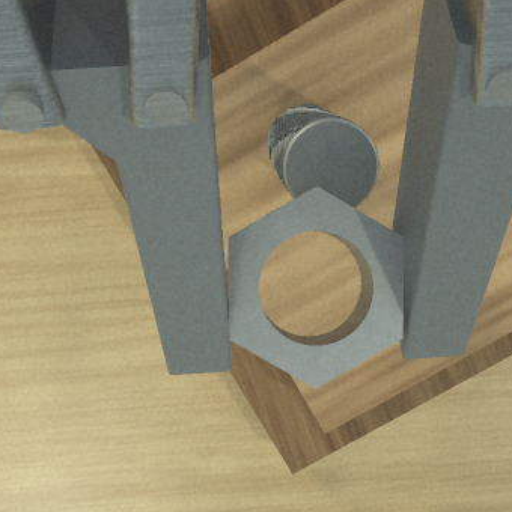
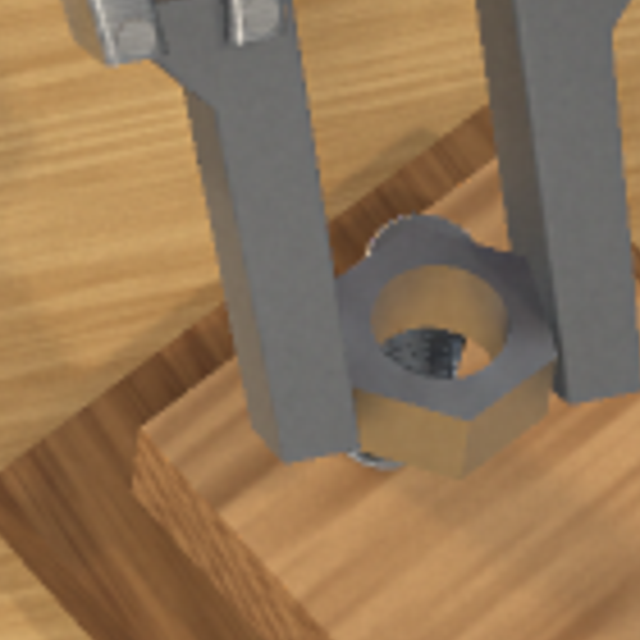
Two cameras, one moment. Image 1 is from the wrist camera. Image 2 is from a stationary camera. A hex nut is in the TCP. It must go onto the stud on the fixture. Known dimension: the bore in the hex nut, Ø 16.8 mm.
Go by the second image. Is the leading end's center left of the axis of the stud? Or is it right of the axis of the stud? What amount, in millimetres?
right, 4.8 mm

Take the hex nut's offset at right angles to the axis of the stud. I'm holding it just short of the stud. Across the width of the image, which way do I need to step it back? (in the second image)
To the left.

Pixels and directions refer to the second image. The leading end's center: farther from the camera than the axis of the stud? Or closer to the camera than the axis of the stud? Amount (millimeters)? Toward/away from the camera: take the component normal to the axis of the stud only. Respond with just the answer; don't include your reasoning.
closer, 17.6 mm

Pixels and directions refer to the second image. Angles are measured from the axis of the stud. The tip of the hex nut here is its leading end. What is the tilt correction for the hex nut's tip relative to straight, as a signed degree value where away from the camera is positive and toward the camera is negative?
+8°

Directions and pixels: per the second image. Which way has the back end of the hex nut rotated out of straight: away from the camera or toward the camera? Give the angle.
Away from the camera, 8°

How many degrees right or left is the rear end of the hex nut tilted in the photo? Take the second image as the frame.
5° left.
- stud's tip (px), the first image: [331, 167]
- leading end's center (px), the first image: [308, 283]
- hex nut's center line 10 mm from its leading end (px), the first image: [314, 287]
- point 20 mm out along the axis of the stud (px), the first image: [347, 182]
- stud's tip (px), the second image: [425, 265]
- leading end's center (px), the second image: [431, 383]
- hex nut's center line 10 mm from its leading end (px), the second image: [437, 338]
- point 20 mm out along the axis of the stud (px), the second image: [445, 194]
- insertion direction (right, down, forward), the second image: [-0.01, 0.47, 0.89]
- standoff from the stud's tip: 4.0 mm
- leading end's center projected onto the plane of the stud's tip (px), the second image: [427, 396]
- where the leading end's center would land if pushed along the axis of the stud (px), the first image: [306, 278]

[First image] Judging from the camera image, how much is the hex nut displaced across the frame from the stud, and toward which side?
3.8 mm toward the left

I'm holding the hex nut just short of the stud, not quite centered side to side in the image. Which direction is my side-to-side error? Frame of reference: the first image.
Leftward.
